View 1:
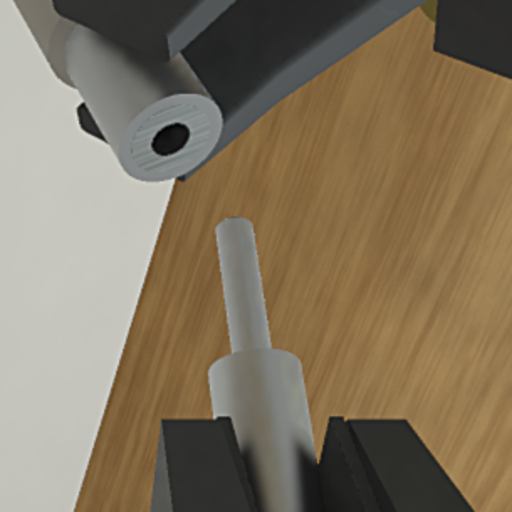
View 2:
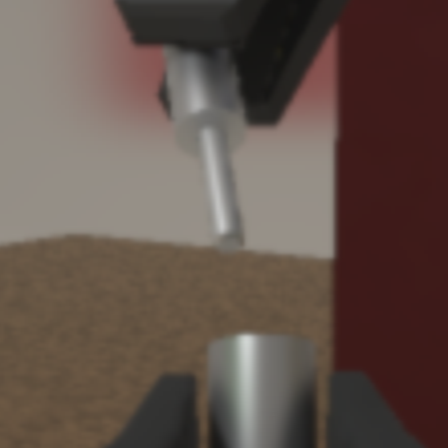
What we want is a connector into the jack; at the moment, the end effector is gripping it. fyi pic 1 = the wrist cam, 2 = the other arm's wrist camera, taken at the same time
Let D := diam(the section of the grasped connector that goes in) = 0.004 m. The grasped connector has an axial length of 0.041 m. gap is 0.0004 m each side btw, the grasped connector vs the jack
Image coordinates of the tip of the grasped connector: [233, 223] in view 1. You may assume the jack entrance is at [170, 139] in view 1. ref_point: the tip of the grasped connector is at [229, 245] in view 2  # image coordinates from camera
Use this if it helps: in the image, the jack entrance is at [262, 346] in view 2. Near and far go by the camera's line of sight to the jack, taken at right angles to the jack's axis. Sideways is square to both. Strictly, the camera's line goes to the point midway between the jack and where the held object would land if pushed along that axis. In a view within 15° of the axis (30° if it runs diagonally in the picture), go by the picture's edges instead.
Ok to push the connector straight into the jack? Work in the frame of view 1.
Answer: No. Tilt the connector's tail end 20° right and 2° towards the camera, pivoting on its leading end. Shift the connector 0.8 mm left and 4.2 mm towards the camera. Then push it straight in.
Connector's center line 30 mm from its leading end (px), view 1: [270, 481]
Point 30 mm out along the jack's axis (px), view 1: [291, 329]
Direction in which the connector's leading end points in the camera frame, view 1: [0.00, -0.85, 0.53]
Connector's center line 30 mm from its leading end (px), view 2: [200, 68]
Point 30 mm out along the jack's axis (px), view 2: [260, 112]
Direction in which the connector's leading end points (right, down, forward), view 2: [0.15, 0.85, -0.50]
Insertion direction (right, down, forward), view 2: [0.01, 0.98, -0.21]
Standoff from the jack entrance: 11.9 mm
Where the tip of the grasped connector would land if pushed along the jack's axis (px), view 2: [229, 343]
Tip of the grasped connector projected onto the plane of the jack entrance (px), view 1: [190, 156]
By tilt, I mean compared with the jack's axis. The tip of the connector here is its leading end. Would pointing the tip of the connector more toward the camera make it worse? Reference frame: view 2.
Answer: Yes
